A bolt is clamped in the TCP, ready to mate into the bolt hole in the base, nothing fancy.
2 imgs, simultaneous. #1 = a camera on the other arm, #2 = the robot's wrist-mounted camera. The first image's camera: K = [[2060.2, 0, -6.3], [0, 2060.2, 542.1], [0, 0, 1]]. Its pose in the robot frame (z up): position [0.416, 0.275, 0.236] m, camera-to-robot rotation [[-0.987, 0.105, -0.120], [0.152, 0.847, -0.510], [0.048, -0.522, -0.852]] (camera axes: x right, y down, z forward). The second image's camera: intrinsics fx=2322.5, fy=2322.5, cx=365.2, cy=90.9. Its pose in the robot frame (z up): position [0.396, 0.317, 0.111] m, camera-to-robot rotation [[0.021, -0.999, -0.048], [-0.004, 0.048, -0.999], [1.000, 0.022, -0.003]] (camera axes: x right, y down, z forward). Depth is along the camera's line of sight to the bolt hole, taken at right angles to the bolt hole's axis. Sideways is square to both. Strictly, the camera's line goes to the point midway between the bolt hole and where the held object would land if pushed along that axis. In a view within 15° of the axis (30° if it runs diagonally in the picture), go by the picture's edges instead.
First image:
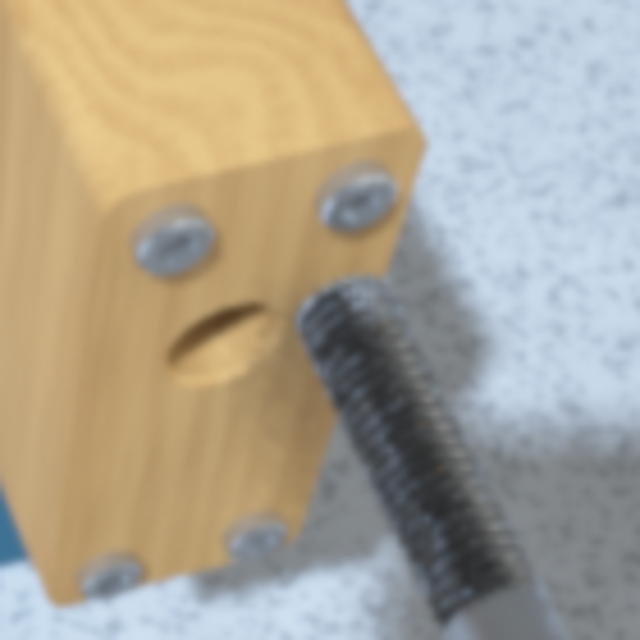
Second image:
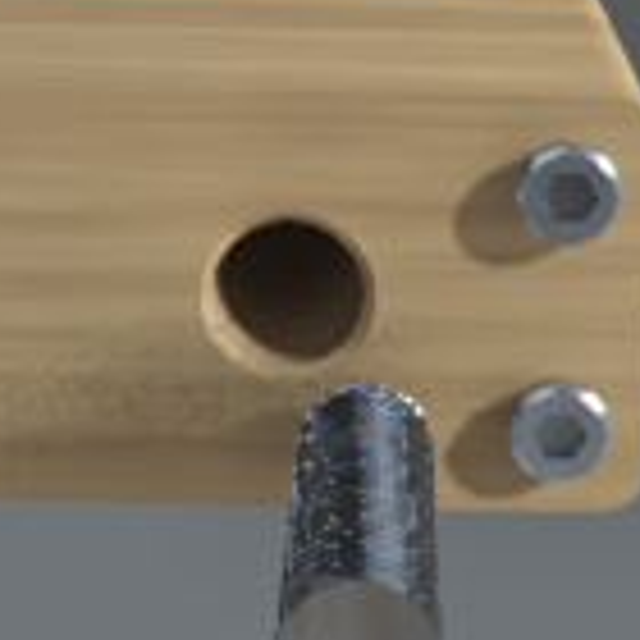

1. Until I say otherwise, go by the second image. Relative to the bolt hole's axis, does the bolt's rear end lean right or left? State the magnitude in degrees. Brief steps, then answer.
Tip at (365, 443)
20 mm back along its center line: (360, 580)
If it were straight, that would be at (362, 589)
The difference has a component of 2.2 px left
At about 19.84 px/mm, that's 2.2 / 19.84 = 0.1 mm
Its rear end leans asin(0.1 / 20) = 0° that way
Final answer: 0°
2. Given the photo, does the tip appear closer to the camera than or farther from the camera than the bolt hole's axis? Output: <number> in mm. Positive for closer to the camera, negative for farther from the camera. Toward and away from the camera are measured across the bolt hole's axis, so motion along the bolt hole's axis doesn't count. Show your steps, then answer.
The second image: tip at (365, 443), bolt hole at (287, 297)
The first image: tip at (340, 304), bolt hole at (224, 345)
Let g be the gap along the axis, d the offset away from the second image's camera, and s the offset to the right in the second image
s ≈ 5.1 mm
In the second image it looks 7.9 mm out along the axis: 0.31 g + 0.95 d - 0.06 s = 7.9
In the first image it looks 1.1 mm out along the axis: 0.86 g + 0.23 d - 0.47 s = 1.1
Solving: g = 1.9 mm, d = 8.0 mm
Final answer: -8.0
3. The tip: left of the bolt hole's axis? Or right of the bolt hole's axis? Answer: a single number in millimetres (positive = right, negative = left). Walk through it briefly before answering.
Tip at (365, 443), bolt hole at (287, 297)
Gap along the axis ≈ 2.0 mm
Pushed straight in, it lands at (365, 430)
Its miss has a component of 86.9 px right
Scale that way ≈ 16.87 px/mm
Offset = 86.9 / 16.87 = 5.2 mm
Final answer: 5.2
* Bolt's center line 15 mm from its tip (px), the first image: (416, 459)
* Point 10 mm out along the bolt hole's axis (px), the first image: (273, 445)
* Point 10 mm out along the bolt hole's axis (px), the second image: (280, 353)
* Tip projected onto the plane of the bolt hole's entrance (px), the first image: (329, 284)
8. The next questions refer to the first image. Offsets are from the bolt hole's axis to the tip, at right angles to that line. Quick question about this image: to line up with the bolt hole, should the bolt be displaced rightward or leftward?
It should be displaced leftward.
